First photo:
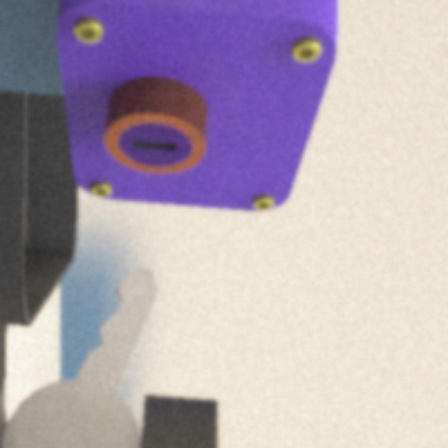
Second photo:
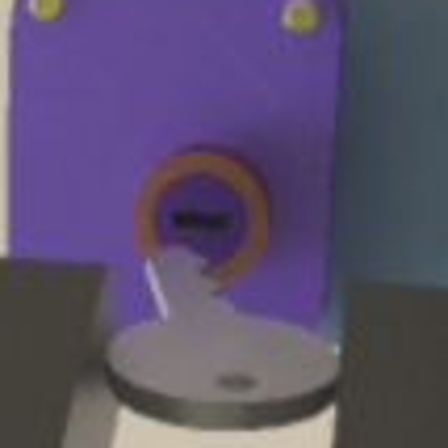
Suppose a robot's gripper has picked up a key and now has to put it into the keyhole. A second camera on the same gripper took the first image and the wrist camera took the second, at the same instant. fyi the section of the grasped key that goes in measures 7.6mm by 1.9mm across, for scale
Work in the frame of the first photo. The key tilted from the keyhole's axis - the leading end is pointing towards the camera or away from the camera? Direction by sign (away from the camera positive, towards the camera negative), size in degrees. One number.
3
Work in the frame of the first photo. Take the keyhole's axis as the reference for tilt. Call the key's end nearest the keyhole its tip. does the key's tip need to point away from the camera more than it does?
no
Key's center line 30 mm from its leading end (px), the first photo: [84, 418]
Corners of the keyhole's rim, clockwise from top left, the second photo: [171, 210], [229, 214], [228, 230], [170, 227]
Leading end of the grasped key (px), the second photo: [176, 255]
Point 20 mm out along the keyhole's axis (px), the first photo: [147, 245]
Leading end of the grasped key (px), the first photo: [144, 270]
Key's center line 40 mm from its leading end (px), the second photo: [231, 387]
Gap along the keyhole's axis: 24.3 mm
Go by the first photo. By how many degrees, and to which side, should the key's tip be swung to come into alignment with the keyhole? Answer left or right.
16 degrees, left
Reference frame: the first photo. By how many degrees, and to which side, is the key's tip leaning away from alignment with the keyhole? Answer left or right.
16 degrees, right
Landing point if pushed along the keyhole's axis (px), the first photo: [154, 149]
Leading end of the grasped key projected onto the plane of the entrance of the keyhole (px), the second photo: [201, 212]
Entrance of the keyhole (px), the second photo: [199, 220]
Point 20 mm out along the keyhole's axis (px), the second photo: [179, 256]
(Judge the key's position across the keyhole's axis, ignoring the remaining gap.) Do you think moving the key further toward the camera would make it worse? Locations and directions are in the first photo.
No
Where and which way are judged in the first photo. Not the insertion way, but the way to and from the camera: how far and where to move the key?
1.1 mm closer to the camera
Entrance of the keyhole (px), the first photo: [155, 145]
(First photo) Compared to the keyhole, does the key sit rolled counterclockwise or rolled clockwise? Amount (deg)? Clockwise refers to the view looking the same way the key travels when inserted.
0 degrees
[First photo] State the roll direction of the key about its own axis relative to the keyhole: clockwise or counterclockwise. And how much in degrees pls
0 degrees
